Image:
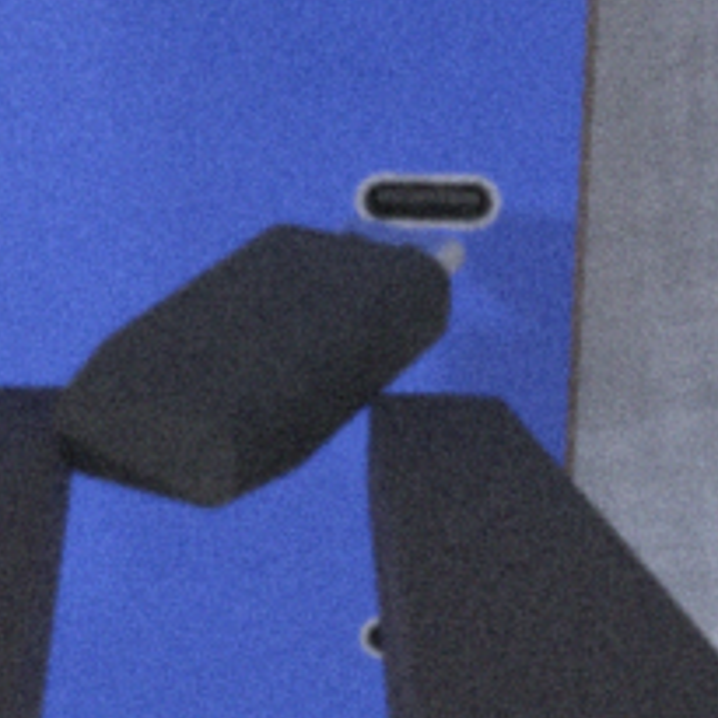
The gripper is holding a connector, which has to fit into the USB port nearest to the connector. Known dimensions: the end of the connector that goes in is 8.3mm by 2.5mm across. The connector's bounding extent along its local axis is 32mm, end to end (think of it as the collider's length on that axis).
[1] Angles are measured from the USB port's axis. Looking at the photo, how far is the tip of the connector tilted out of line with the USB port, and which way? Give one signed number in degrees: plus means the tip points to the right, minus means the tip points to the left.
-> 20°
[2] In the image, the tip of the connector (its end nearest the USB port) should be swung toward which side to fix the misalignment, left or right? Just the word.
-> left
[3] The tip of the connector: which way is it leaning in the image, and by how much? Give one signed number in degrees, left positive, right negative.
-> -20°
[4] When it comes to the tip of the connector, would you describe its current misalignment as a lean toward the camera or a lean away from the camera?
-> Away
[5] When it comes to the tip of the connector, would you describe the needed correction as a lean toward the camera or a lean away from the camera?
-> Toward
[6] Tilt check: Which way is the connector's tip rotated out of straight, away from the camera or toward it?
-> The tip is rotated 2° away from the camera.
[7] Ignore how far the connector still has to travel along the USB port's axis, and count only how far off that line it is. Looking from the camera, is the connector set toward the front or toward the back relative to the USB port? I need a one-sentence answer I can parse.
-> It is set toward the front.
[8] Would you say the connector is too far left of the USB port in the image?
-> Yes
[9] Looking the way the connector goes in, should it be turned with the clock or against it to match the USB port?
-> Against it
